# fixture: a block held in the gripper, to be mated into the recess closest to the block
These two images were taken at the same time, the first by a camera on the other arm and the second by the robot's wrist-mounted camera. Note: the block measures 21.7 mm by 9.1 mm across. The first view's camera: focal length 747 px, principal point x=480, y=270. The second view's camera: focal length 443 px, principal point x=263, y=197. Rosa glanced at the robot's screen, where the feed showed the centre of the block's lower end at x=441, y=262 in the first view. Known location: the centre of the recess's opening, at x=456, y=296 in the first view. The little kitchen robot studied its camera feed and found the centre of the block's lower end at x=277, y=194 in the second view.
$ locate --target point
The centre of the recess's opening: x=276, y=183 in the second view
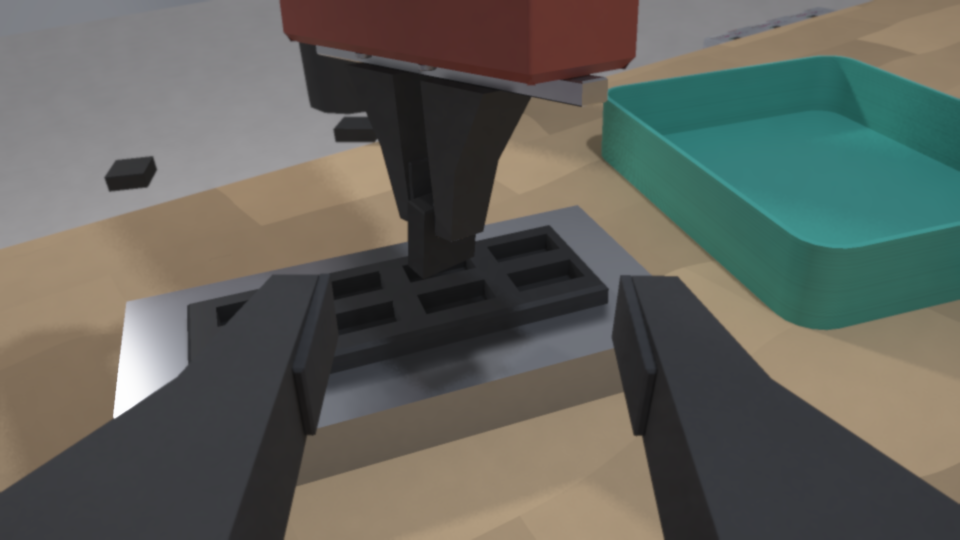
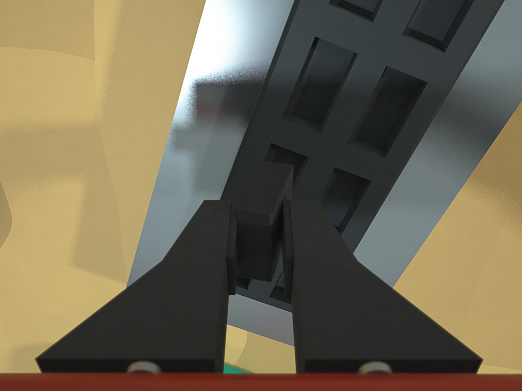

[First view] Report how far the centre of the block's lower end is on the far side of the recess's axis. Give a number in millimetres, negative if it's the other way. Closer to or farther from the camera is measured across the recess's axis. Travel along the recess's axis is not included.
-1.3
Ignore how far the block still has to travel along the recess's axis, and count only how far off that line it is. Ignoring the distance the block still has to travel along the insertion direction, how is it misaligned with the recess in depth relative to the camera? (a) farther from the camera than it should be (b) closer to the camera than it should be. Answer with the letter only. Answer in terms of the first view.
b
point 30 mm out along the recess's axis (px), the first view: x=449, y=221
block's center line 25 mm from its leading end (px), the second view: x=255, y=242
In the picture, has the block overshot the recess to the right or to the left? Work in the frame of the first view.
It has overshot to the left.
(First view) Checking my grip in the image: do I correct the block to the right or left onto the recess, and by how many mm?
Right, 4.1 mm
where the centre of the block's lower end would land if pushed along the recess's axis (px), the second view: x=280, y=172
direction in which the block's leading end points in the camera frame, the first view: [-0.06, 0.78, 0.62]
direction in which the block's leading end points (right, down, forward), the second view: [0.25, -0.48, 0.84]
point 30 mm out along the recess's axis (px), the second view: x=269, y=233
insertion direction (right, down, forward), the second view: [0.09, -0.48, 0.87]
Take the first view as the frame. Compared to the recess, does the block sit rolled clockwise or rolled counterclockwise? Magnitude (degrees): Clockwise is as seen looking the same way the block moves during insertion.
counterclockwise, 20°
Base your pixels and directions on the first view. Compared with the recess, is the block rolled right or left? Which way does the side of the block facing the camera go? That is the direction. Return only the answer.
right
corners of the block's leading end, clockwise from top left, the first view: x=410, y=266, x=458, y=246, x=471, y=257, x=423, y=278
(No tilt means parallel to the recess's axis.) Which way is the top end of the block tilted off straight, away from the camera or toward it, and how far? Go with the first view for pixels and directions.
Toward the camera, 7 degrees
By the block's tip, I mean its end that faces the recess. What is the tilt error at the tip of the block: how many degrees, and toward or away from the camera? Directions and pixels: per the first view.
7° away from the camera
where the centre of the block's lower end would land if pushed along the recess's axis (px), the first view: x=445, y=299
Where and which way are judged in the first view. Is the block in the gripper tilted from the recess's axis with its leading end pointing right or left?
left
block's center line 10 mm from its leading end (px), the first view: x=442, y=238
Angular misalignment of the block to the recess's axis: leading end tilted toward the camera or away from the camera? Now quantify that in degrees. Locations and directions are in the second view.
toward, 2°
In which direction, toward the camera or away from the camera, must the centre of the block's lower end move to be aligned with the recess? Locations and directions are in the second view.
away
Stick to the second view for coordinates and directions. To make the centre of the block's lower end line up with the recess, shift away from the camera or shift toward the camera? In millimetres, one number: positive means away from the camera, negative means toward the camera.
4.2
